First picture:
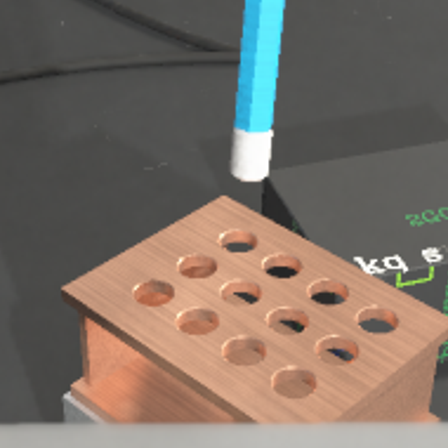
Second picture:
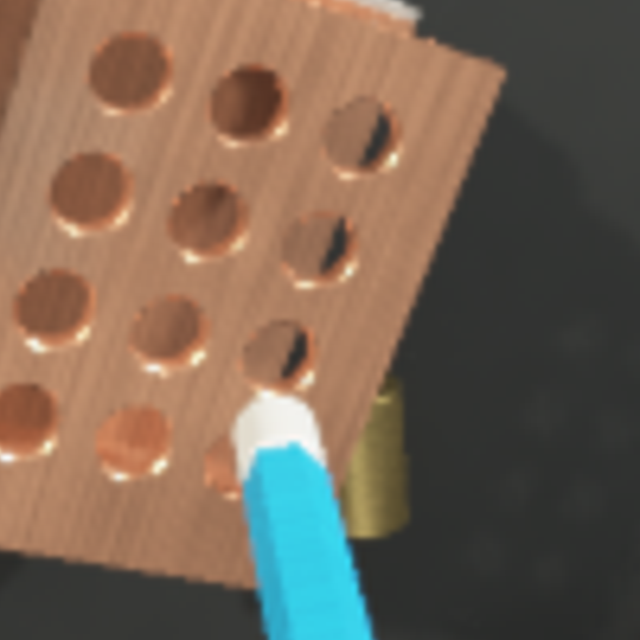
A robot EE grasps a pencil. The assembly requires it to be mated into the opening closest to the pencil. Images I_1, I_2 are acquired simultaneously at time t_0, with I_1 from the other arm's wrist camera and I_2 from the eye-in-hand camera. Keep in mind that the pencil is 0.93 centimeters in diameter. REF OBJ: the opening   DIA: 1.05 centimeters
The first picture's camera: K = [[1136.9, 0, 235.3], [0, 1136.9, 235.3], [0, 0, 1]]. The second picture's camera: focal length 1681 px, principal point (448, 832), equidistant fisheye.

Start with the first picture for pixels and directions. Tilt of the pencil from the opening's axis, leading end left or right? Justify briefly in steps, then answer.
Leading end at (248, 175)
30 mm back along its center line: (259, 55)
If it were straight, that would be at (251, 64)
The difference has a component of 8.4 px right
At about 4.37 px/mm, that's 8.4 / 4.37 = 1.9 mm
Its back end leans asin(1.9 / 30) = 4° that way, so its leading end points left
Answer: Left

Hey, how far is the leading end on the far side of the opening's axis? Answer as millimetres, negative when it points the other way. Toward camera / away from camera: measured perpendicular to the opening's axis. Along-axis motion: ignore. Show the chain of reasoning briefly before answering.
The first picture: leading end at (248, 175), opening at (241, 292)
The second picture: leading end at (273, 429), opening at (170, 334)
Let g be the gap along the axis, d the offset away from the first picture's camera, and s the offset to the right in the first picture
s ≈ 1.1 mm
In the first picture it looks 28.2 mm out along the axis: 0.78 g + 0.63 d = 28.2
In the second picture it looks 3.9 mm across the axis (right is positive): -0.99 d + 0.12 s = 3.9
Solving: g = 39.2 mm, d = -3.8 mm
Answer: -3.8

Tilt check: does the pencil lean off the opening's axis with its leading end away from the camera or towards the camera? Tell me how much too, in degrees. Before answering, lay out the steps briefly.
Leading end at (248, 175)
30 mm back along its center line: (259, 55)
If it were straight, that would be at (251, 64)
The difference has a component of 10.9 px away from the camera
At about 2.01 px/mm, that's 10.9 / 2.01 = 5.4 mm
Its back end leans asin(5.4 / 30) = 10° that way, so its leading end points towards the camera
Answer: 10 degrees towards
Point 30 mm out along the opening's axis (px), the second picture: (227, 420)
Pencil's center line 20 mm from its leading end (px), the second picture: (291, 509)
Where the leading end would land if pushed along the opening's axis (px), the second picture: (192, 314)
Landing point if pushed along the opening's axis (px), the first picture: (245, 301)

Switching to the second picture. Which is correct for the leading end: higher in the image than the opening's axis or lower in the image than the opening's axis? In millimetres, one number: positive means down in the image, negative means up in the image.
-2.3

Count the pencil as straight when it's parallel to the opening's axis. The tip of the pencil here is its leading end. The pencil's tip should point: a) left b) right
a

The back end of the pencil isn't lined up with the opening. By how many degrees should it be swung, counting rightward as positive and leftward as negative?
+11°
